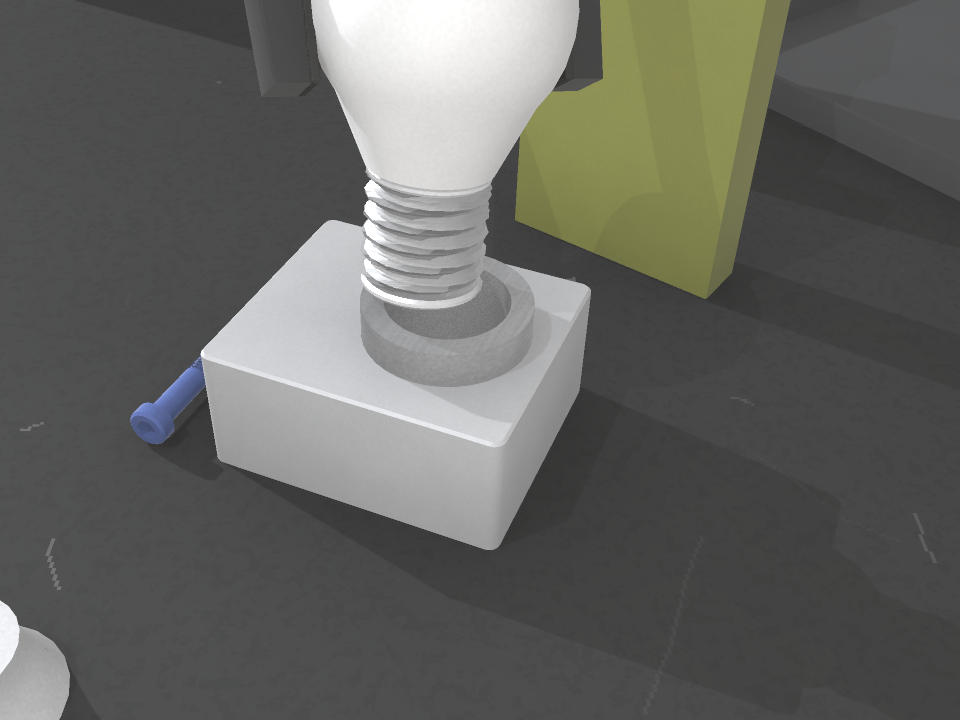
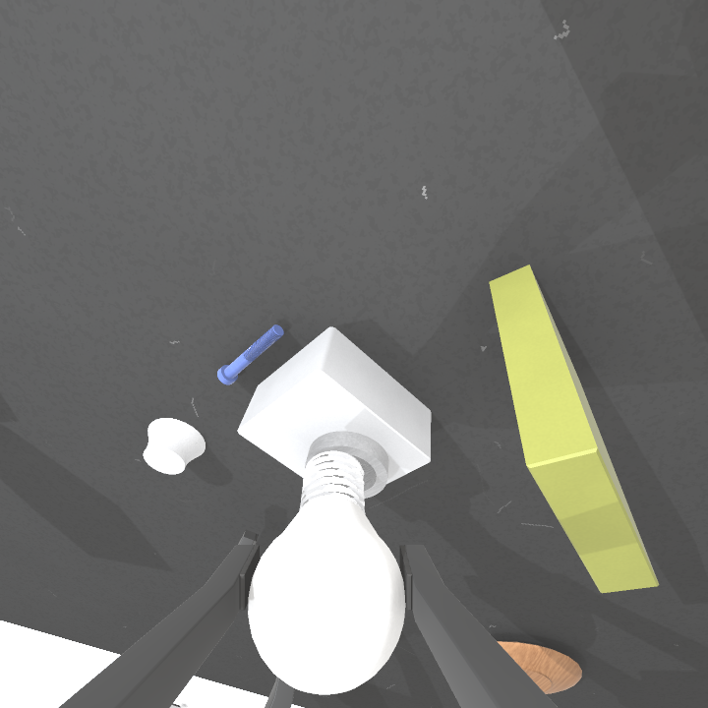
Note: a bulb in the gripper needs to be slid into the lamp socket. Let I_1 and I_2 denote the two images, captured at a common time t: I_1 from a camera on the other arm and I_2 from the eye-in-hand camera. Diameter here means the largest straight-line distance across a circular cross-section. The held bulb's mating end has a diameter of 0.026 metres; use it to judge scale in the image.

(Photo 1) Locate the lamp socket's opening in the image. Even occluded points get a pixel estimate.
(447, 299)
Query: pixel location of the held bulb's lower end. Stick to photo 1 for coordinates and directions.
(420, 284)
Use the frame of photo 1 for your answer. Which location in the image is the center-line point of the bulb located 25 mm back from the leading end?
(429, 170)
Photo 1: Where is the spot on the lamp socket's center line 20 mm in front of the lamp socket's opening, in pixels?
(448, 218)
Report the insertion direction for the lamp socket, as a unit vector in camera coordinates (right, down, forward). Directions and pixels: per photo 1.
[-0.03, 0.77, 0.64]
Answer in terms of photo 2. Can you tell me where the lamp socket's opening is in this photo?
(345, 474)
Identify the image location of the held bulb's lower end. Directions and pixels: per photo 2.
(334, 472)
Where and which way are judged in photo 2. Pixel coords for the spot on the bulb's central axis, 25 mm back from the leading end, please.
(331, 519)
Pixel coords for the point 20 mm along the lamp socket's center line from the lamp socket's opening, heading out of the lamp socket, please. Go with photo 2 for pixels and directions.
(338, 514)
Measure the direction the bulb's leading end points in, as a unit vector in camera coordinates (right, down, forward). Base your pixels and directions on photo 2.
[0.00, -0.49, 0.87]
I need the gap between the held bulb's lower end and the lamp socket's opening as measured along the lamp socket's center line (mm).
2
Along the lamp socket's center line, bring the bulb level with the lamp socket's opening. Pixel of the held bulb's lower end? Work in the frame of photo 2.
(335, 467)
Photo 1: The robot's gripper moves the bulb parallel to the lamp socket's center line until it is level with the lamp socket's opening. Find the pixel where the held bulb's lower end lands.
(420, 293)
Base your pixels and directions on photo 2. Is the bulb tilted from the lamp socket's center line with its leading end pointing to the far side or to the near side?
Far side
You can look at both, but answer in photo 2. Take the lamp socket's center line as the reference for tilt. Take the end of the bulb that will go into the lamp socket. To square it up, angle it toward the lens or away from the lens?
Toward the lens
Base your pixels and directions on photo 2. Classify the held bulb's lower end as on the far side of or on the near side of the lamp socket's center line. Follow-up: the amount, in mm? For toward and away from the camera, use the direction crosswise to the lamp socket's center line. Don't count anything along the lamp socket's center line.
3 mm to the near side
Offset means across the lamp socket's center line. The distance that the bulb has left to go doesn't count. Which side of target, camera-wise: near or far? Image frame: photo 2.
Near.
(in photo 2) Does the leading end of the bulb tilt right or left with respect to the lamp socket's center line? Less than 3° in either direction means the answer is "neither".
Left
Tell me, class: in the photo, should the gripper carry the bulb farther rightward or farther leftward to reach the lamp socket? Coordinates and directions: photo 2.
It should carry it farther rightward.
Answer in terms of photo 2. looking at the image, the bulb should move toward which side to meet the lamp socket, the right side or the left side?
the right side
